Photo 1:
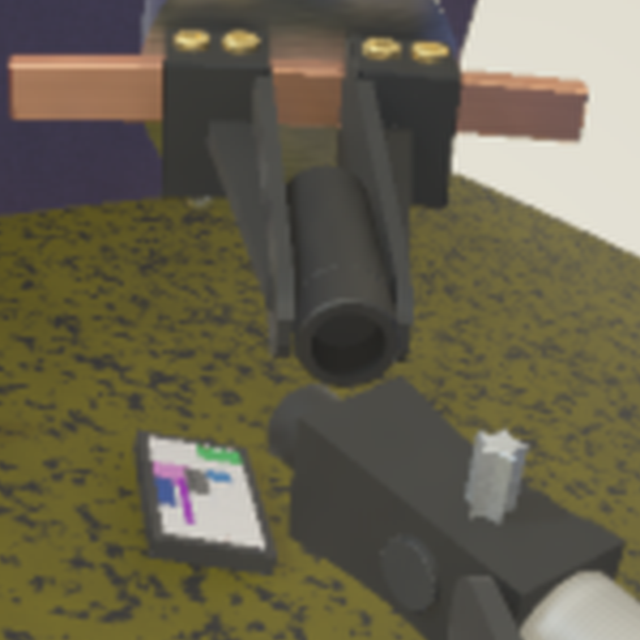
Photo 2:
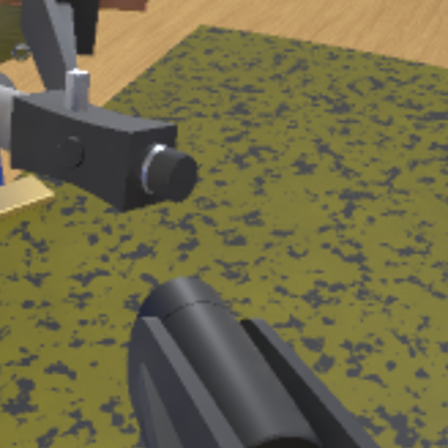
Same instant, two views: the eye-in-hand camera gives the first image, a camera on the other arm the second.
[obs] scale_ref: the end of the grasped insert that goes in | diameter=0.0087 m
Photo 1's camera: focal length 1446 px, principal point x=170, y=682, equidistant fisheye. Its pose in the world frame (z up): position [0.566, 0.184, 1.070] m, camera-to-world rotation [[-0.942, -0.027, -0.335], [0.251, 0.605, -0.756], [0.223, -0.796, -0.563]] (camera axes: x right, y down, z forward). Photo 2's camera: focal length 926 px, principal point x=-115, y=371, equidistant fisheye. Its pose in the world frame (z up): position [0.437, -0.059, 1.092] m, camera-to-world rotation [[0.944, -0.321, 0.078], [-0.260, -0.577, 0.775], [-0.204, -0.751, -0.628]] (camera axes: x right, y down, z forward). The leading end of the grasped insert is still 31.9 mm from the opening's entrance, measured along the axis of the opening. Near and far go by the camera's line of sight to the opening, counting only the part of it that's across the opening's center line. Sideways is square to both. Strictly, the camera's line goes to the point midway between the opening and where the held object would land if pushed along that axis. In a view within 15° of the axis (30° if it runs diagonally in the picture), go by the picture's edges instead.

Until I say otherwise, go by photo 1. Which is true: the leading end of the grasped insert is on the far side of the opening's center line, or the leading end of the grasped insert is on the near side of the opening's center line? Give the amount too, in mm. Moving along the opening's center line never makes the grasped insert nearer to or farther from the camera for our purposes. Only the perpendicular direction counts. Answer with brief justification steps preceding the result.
Photo 1: tip at x=298, y=420, opening at x=348, y=345
Photo 2: tip at x=183, y=179, opening at x=179, y=318
Let g be the gap along the axis, d the offset away from photo 1's camera, and s the offset to the right in photo 1
s ≈ -6.6 mm
In photo 1 it looks 6.7 mm out along the axis: 0.53 g + 0.85 d + 0.03 s = 6.7
In photo 2 it looks 19.5 mm out along the axis: 0.53 g - 0.57 d + 0.63 s = 19.5
Solving: g = 31.9 mm, d = -11.8 mm
Answer: Near side, 11.8 mm
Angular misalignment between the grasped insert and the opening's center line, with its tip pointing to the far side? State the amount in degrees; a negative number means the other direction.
-8
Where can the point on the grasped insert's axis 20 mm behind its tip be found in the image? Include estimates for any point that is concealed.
x=431, y=525
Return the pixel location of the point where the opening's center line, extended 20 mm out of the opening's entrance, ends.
x=363, y=439
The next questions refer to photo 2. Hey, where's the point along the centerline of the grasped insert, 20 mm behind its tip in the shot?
x=98, y=149
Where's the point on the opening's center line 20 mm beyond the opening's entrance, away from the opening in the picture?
x=145, y=262
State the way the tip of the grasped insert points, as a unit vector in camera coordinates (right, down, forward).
[0.57, 0.41, -0.71]
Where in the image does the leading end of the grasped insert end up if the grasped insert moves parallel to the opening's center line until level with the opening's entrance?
x=248, y=251
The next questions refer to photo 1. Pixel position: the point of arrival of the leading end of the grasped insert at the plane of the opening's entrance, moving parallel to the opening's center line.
x=282, y=268
